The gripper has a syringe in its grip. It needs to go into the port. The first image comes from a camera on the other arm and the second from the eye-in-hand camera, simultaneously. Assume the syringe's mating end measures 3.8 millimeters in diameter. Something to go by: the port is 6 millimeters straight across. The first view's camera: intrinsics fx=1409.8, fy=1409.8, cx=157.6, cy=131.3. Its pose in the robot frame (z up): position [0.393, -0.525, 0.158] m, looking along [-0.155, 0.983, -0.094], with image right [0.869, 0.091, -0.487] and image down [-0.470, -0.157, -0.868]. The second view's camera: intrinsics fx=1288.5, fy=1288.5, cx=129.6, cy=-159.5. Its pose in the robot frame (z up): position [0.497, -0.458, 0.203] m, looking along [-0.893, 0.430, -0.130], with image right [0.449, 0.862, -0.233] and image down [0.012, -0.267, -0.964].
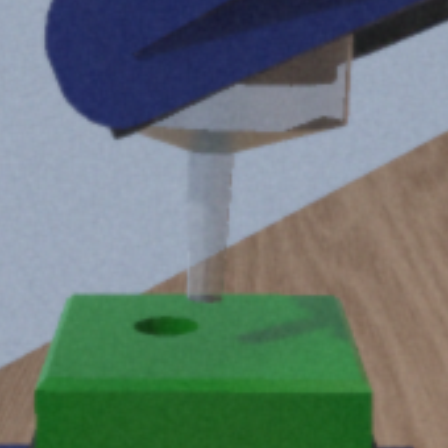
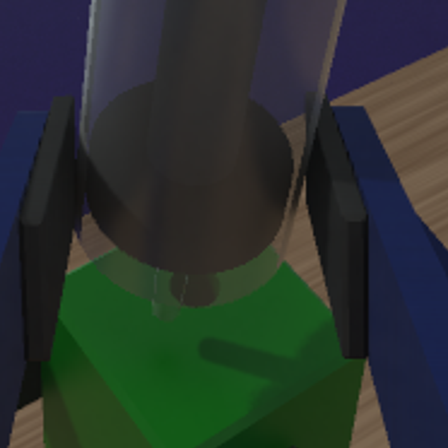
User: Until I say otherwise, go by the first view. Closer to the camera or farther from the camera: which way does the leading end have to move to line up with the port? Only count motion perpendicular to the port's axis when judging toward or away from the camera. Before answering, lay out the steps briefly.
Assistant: The first view: leading end at [204, 298], port at [166, 326]
The second view: leading end at [166, 309], port at [194, 285]
Let g be the gap along the axis, d the offset away from the first view's camera, and s the offset to the right in the first view
s ≈ 3.5 mm
In the first view it looks 2.3 mm out along the axis: 0.96 g + 0.29 d = 2.3
In the second view it looks -3.0 mm across the axis (right is positive): 0.77 d + 0.64 s = -3.0
Solving: g = 4.5 mm, d = -6.8 mm
Final answer: farther
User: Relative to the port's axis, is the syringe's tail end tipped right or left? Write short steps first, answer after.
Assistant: Leading end at [204, 298]
10 mm back along its center line: [209, 184]
If it were straight, that would be at [205, 185]
The difference has a component of 4.9 px right
At about 11.67 px/mm, that's 4.9 / 11.67 = 0.4 mm
Its tail end leans asin(0.4 / 10) = 2° that way, so its leading end points left
Final answer: right
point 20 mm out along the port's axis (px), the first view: [165, 110]
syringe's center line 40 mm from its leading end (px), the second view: [209, 41]
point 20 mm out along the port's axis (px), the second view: [202, 167]
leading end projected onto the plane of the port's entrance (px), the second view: [164, 335]
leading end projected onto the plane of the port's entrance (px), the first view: [204, 349]
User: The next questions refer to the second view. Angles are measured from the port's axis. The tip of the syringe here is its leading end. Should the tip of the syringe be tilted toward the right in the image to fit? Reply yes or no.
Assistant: yes
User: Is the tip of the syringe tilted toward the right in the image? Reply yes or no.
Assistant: no
